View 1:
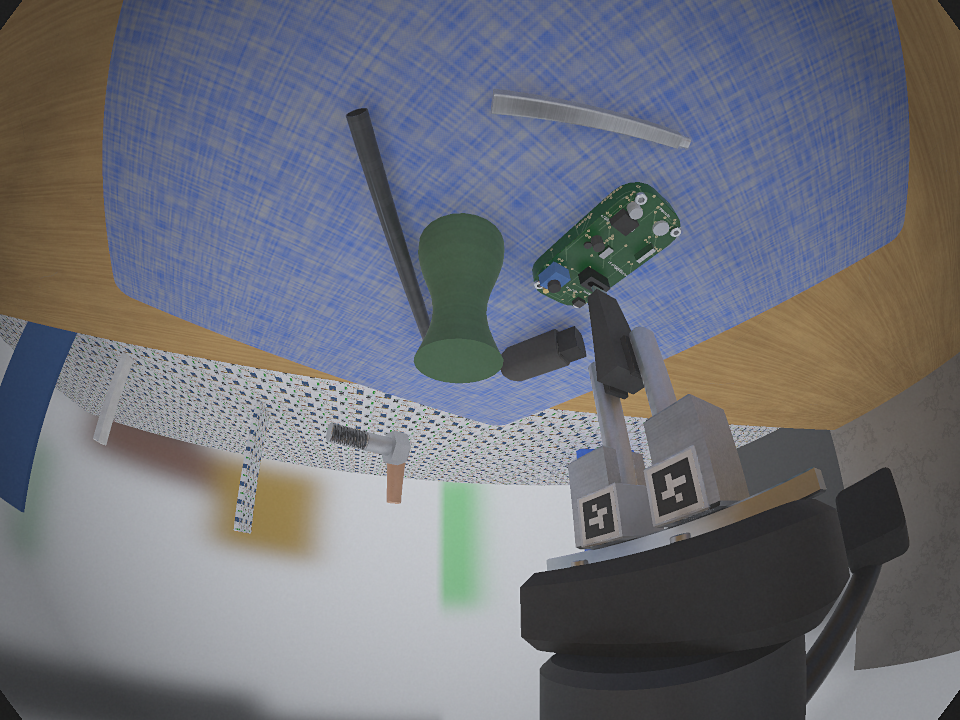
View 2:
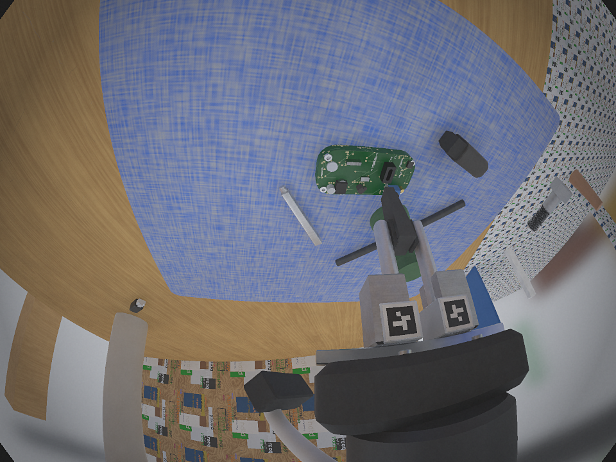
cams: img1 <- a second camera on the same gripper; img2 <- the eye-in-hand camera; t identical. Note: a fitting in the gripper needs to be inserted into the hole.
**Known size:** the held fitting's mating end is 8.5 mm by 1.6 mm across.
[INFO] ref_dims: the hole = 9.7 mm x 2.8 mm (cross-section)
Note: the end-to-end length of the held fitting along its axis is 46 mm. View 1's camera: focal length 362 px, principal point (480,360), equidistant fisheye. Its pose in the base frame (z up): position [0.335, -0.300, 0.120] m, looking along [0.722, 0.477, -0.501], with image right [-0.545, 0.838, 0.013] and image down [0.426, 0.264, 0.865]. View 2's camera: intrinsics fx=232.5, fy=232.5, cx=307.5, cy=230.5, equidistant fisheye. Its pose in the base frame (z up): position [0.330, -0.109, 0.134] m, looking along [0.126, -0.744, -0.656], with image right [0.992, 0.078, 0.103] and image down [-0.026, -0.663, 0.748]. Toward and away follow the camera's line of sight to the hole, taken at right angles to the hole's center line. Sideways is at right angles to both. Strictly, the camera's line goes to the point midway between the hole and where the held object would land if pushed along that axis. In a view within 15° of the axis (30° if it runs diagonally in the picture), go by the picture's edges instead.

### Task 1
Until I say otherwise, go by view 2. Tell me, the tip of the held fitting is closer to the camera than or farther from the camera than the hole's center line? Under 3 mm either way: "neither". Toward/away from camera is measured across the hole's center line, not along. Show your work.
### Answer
View 2: tip at (385,187), hole at (389,175)
View 1: tip at (599,289), hole at (595,286)
Let g be the gap along the axis, d the offset away from view 2's camera, and s the offset to the right in view 2
s ≈ -6.8 mm
In view 2 it looks 5.7 mm out along the axis: 0.68 g + 0.74 d + 0.02 s = 5.7
In view 1 it looks 1.6 mm out along the axis: 0.77 g - 0.18 d + 0.61 s = 1.6
Solving: g = 7.7 mm, d = 0.8 mm
So: neither

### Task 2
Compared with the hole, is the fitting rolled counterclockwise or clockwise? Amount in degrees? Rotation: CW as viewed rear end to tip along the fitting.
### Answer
counterclockwise, 5°

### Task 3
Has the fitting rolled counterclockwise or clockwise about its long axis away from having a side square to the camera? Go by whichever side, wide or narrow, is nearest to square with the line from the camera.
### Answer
clockwise

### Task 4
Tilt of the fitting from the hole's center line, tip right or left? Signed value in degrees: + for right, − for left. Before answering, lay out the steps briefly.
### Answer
Tip at (385,187)
30 mm back along its center line: (396,222)
If it were straight, that would be at (401,220)
The difference has a component of 6.3 px left
At about 1.68 px/mm, that's 6.3 / 1.68 = 3.8 mm
Its rear end leans asin(3.8 / 30) = 7° that way, so its tip points right
So: 7
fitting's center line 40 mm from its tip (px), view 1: (622,366)
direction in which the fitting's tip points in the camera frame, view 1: [0.00, -0.80, 0.60]
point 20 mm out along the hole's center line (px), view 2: (400,194)
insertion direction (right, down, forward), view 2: [-0.10, -0.75, 0.66]
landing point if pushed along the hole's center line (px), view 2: (381,181)
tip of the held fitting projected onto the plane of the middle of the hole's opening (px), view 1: (595,276)
